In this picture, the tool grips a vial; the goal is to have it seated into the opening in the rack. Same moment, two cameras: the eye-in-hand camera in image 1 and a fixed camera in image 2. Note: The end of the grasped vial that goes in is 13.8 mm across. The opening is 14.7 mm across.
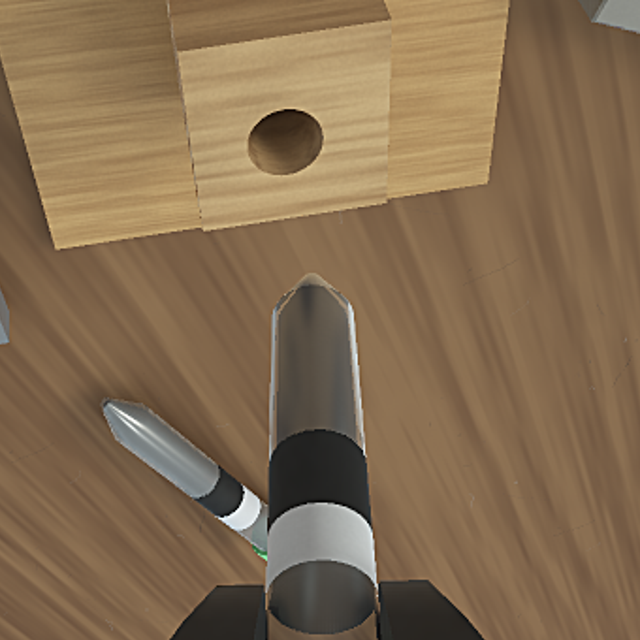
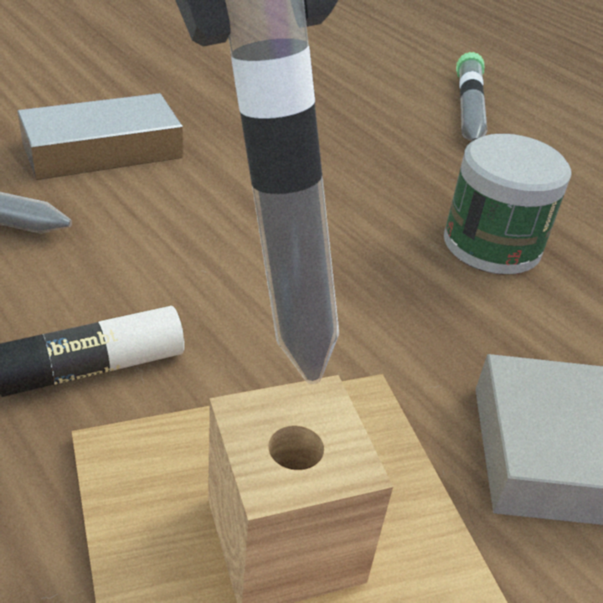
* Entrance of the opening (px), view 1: (285, 143)
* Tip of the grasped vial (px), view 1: (311, 281)
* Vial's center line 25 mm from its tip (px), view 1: (314, 364)
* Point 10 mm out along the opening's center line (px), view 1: (293, 175)
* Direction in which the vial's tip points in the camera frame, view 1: [0.03, -0.66, 0.75]
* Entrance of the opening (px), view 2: (296, 447)
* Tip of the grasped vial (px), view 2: (313, 379)
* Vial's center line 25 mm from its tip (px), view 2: (301, 286)
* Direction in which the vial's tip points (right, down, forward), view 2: [0.11, 0.84, 0.53]
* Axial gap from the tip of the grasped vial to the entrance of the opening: 31.9 mm
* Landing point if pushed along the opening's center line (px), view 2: (301, 466)
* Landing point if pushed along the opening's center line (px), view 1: (283, 170)
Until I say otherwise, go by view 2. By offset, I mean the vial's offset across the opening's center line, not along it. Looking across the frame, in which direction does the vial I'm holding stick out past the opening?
To the right.
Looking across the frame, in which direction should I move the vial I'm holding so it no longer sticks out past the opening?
To the left.
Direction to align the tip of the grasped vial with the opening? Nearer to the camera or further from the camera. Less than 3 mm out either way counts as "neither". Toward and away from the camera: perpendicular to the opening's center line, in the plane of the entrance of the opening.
Further
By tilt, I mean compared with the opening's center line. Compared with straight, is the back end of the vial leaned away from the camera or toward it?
Away from the camera
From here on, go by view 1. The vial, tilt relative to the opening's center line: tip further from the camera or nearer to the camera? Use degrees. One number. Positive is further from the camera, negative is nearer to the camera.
13
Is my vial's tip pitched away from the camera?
Yes.
